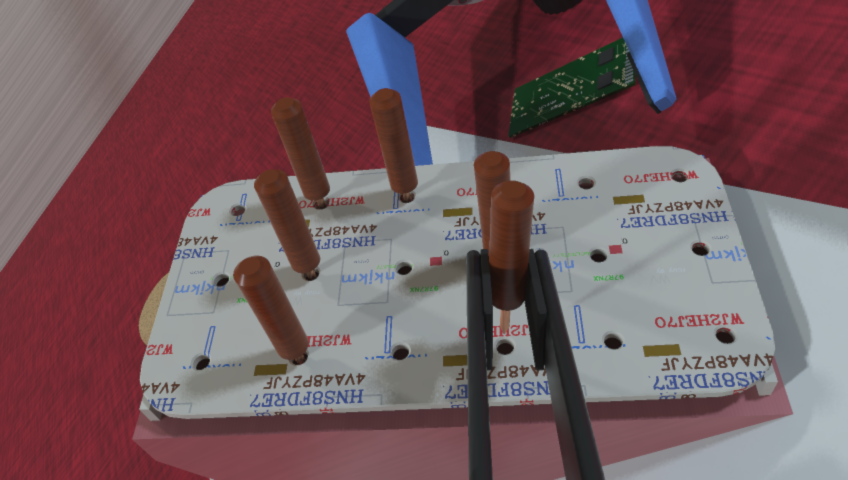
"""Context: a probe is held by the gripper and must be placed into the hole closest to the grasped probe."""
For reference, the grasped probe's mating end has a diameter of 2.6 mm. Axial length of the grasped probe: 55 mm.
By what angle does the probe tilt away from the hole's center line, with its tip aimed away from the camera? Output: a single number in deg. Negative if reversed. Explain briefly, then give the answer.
If it were straight, the probe would be seen about 31° from end-on
It's seen about 35° from end-on
Its rear end leans 35 - 31 = 4° away from the camera, so its tip points towards the camera
=> -4
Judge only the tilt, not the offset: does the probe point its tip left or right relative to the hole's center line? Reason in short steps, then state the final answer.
Tip at (504, 333)
50 mm back along its center line: (512, 204)
If it were straight, that would be at (493, 215)
The difference has a component of 19.3 px right
At about 4.56 px/mm, that's 19.3 / 4.56 = 4.2 mm
Its rear end leans asin(4.2 / 50) = 5° that way, so its tip points left
=> Left
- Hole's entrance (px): (504, 345)
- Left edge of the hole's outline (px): (495, 346)
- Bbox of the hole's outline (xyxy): [495, 338, 514, 353]
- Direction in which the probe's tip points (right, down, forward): [0.05, 0.67, 0.74]
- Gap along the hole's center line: 6.6 mm
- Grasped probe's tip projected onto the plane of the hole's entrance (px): (505, 345)
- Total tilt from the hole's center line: 6 degrees
